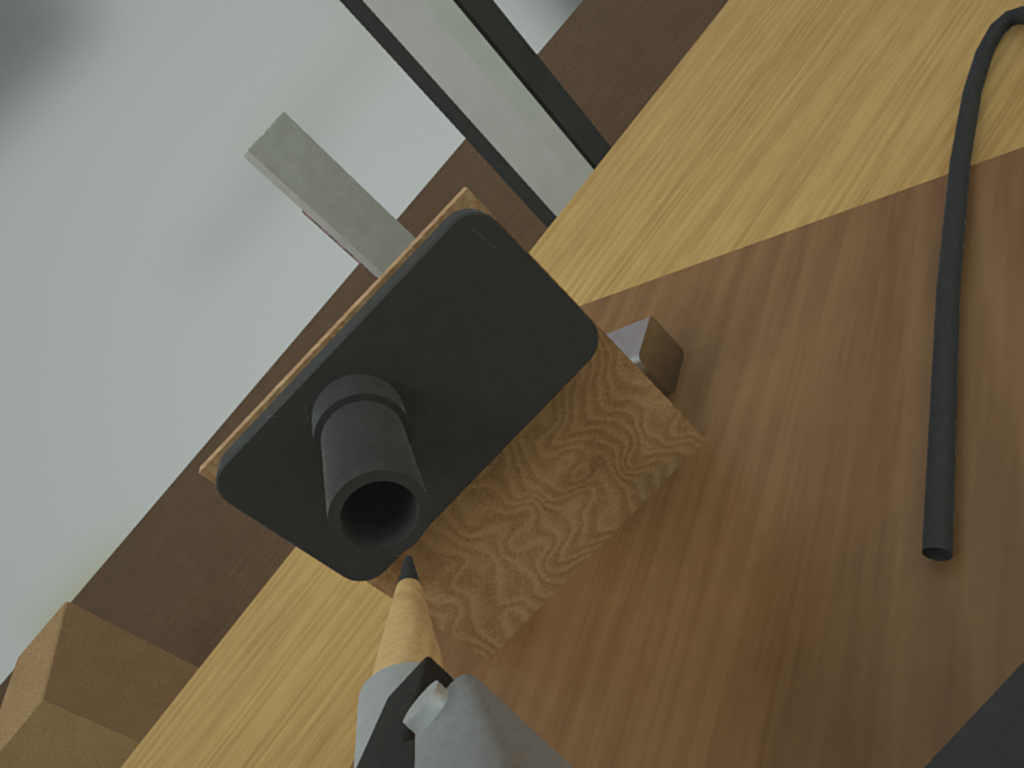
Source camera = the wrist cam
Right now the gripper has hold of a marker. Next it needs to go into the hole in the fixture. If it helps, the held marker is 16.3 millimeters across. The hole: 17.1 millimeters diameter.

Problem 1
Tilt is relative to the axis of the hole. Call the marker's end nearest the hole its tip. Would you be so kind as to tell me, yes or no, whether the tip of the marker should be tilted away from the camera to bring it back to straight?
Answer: Yes

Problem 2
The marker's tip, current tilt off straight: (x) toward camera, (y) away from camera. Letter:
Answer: x

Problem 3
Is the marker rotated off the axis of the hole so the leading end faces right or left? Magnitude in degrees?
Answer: right, 9°

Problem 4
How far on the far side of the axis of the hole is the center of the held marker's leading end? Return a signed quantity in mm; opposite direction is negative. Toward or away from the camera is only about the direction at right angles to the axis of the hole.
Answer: 4.5

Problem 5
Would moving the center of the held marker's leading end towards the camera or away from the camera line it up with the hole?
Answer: towards
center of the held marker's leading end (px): (408, 558)
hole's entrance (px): (380, 515)
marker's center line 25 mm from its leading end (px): (408, 652)
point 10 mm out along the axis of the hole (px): (385, 540)
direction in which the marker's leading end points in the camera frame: [-0.14, -0.45, 0.88]
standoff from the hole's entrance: 12.1 mm
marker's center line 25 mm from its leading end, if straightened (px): (428, 637)
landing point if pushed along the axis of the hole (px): (400, 528)
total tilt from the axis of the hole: 10°
